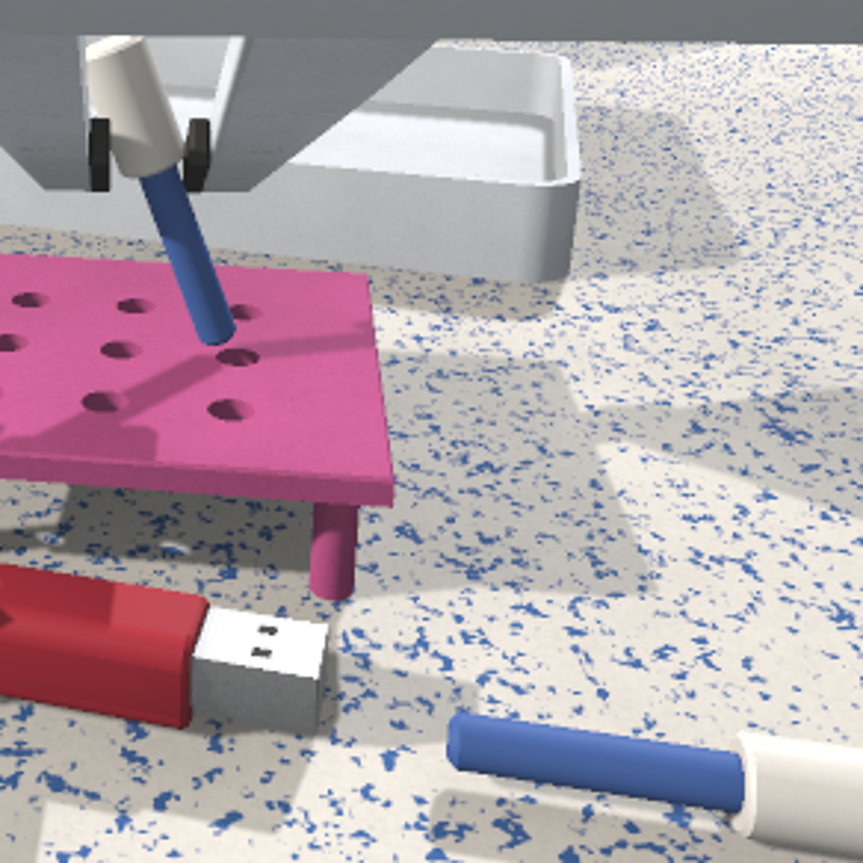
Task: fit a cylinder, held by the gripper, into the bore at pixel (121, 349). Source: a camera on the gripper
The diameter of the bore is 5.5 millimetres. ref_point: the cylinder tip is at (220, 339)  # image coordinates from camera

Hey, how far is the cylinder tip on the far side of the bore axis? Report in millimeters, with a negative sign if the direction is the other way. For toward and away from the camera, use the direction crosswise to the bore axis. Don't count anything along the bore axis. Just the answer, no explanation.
-0.4
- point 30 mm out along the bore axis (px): (124, 120)
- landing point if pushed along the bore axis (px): (219, 353)
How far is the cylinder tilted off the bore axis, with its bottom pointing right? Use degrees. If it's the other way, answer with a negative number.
21
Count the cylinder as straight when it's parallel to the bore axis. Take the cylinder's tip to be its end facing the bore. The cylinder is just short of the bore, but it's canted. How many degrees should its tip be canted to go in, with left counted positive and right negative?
+21°
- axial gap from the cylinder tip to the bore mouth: 2.0 mm
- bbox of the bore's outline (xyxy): [100, 341, 143, 358]
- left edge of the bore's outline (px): (100, 349)
